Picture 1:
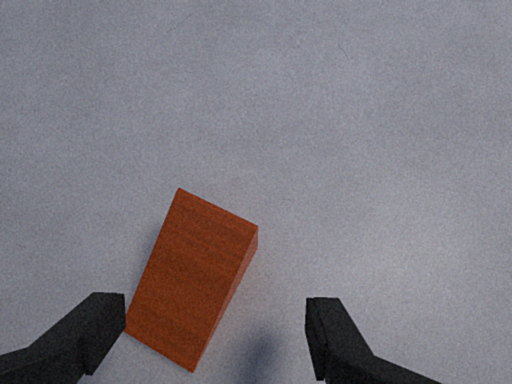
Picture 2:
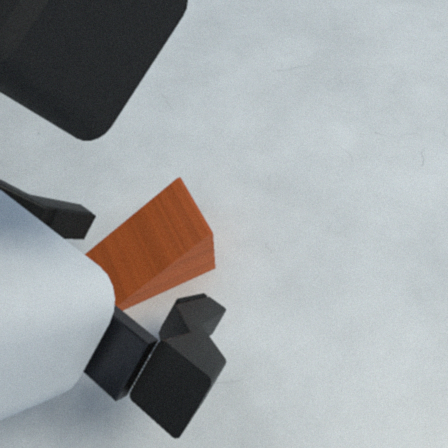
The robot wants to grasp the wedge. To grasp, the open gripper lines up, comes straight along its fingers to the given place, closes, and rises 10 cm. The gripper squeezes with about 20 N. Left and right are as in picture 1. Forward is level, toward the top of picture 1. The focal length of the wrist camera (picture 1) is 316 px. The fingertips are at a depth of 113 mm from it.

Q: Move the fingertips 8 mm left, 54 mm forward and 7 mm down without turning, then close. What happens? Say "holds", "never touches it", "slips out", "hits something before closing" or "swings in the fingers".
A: slips out

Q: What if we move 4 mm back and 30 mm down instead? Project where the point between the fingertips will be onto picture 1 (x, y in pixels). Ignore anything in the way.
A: (222, 327)
